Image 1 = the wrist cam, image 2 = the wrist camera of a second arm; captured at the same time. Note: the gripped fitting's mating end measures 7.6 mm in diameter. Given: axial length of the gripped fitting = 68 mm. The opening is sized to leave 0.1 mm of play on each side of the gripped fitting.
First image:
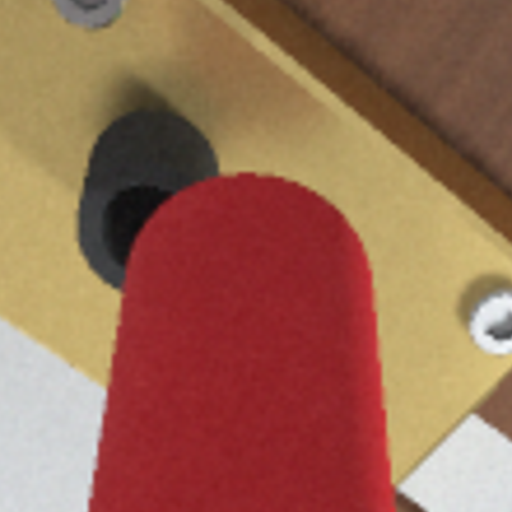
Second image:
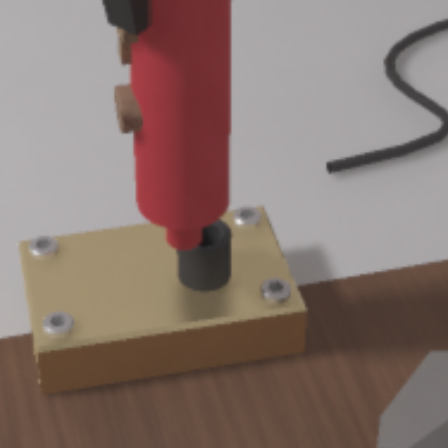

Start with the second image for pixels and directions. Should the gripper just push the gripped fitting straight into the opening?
Not yet. Move the gripped fitting 0.43 cm right and 0.82 cm away from the camera. Then push it straight in.
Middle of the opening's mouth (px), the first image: (146, 231)
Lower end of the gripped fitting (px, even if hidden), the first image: (250, 238)
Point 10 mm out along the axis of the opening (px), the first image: (138, 284)
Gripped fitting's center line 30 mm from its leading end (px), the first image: (244, 428)
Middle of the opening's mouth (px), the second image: (204, 233)
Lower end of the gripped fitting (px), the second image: (183, 238)
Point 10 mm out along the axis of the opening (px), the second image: (203, 198)
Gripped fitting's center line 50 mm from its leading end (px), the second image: (179, 34)
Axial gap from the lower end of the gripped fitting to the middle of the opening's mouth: 0.56 cm
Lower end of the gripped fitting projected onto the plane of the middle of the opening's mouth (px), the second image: (184, 259)
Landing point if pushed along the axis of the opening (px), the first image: (251, 209)
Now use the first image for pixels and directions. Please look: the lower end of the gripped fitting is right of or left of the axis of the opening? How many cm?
Right, 0.88 cm
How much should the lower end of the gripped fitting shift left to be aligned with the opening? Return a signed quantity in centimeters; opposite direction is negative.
0.88
